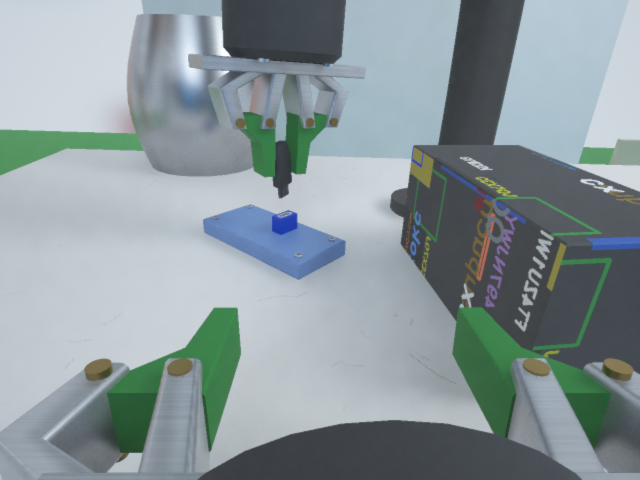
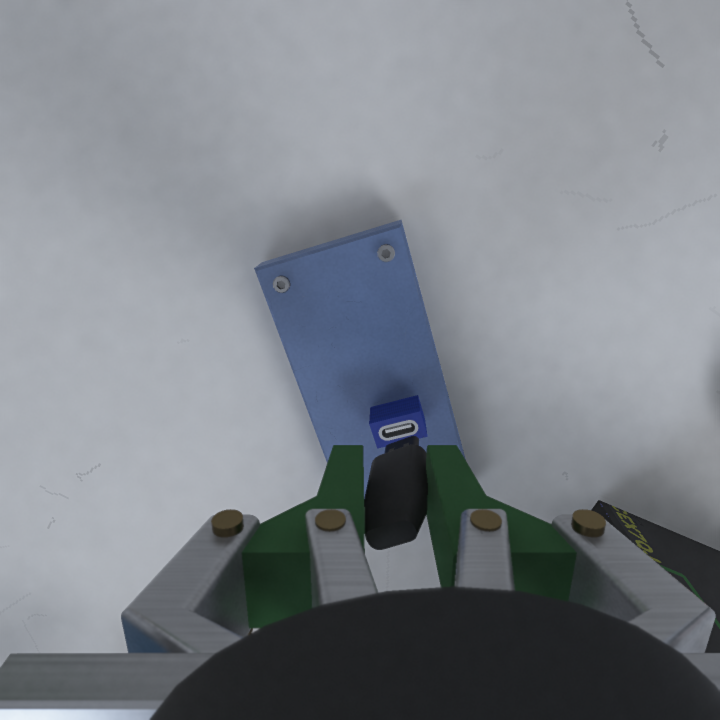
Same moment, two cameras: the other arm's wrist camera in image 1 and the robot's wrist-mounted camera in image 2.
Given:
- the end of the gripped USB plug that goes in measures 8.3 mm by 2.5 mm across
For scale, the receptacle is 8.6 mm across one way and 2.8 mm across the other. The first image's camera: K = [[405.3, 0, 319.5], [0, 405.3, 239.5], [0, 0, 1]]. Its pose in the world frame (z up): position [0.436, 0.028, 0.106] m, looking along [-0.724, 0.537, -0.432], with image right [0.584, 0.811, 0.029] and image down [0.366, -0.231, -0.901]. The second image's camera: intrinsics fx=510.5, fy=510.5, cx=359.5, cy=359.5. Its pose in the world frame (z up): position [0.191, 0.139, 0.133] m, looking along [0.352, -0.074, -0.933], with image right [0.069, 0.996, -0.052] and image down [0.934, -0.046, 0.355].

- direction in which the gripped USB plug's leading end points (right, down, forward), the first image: [0.03, 0.87, 0.49]
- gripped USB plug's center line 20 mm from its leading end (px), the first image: x=281, y=161
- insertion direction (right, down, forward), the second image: [0.05, -0.36, 0.93]
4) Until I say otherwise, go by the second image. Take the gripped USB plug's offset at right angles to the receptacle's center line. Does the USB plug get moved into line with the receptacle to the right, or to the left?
left
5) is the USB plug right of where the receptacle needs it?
yes
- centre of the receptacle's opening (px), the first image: x=284, y=214
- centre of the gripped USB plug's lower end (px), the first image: x=283, y=195
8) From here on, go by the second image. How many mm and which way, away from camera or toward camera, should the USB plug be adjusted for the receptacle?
2.1 mm away from the camera.
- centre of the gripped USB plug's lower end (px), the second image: x=402, y=444
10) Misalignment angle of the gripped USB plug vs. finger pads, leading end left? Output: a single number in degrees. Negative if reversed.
-8
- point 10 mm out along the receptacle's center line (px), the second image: x=399, y=451
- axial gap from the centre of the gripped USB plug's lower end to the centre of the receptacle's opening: 10.4 mm
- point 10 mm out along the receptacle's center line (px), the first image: x=284, y=197
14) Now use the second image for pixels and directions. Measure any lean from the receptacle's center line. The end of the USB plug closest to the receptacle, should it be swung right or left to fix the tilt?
It should be swung left.
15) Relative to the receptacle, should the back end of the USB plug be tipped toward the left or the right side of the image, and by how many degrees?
Toward the right side, 5 degrees
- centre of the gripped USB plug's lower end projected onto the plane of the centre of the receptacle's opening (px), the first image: x=283, y=213
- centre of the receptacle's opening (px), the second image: x=398, y=430
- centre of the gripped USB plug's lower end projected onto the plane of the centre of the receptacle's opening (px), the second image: x=401, y=422
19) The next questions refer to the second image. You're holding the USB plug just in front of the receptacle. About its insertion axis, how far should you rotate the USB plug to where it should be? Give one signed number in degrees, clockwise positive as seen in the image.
+10°
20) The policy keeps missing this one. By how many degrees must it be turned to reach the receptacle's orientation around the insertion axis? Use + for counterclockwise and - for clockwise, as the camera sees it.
-10°
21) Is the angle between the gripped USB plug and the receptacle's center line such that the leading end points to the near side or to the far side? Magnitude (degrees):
1 deg to the near side
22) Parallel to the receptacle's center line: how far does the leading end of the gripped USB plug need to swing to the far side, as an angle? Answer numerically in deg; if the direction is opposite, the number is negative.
+1
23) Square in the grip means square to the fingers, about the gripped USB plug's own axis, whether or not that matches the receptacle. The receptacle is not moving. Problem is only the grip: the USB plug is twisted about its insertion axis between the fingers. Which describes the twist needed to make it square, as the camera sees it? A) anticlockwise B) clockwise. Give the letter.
B
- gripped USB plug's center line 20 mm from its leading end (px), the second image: x=395, y=498
